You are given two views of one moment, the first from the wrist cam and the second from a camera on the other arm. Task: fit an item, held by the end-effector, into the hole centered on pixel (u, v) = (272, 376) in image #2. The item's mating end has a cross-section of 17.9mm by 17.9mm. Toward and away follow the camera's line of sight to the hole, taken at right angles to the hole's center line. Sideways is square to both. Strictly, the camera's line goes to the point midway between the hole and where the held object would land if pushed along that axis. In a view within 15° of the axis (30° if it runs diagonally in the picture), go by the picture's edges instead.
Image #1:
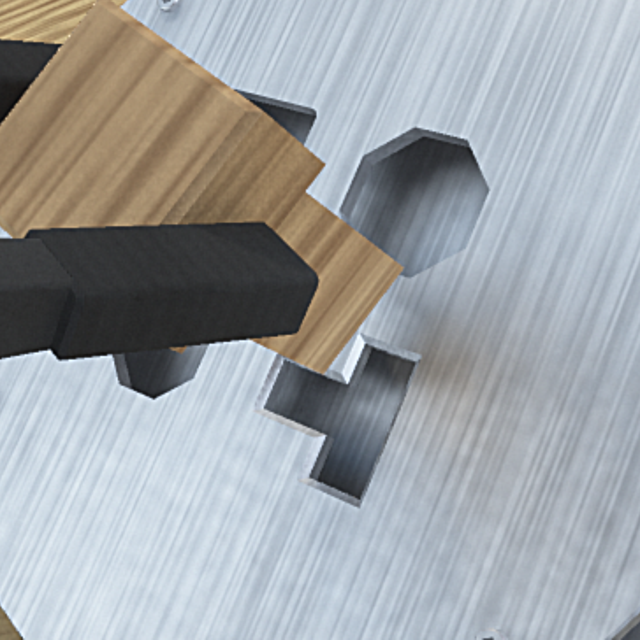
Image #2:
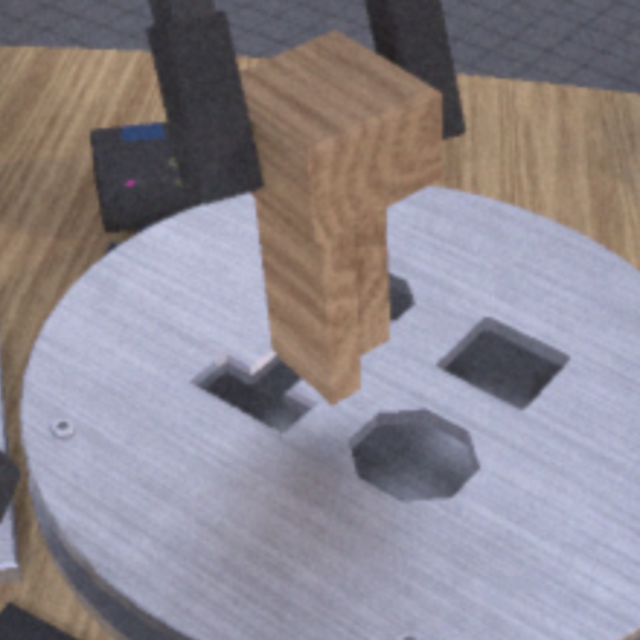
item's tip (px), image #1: [317, 284]
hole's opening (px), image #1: [326, 404]
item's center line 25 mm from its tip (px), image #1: [236, 233]
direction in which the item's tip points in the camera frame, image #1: [0.36, 0.32, 0.88]
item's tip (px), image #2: [341, 354]
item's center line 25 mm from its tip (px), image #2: [335, 245]
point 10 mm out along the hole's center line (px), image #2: [273, 335]
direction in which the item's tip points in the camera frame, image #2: [0.18, 0.68, 0.71]
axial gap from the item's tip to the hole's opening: 12.3 mm
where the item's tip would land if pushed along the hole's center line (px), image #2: [337, 405]
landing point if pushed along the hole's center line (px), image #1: [356, 310]

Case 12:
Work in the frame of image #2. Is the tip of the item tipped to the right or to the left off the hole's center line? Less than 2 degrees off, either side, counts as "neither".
right

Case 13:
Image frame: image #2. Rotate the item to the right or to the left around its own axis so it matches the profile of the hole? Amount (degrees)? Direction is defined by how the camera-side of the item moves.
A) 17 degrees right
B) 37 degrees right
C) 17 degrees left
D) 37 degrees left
A

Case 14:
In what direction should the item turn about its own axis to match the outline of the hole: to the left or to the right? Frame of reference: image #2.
right

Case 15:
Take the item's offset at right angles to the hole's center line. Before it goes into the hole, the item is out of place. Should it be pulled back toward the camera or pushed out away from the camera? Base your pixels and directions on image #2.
Pushed out

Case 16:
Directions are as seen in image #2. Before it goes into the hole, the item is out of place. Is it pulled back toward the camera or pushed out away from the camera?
Pulled back

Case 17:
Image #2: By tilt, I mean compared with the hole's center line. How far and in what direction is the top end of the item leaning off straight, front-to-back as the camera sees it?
4° toward the camera

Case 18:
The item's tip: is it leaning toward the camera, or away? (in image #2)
away

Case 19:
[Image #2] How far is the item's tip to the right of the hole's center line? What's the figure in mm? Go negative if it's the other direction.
+12.5

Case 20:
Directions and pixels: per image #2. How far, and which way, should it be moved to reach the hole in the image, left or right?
12.5 mm left

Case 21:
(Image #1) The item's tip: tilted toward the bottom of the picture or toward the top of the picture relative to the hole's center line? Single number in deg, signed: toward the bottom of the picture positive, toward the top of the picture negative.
-1
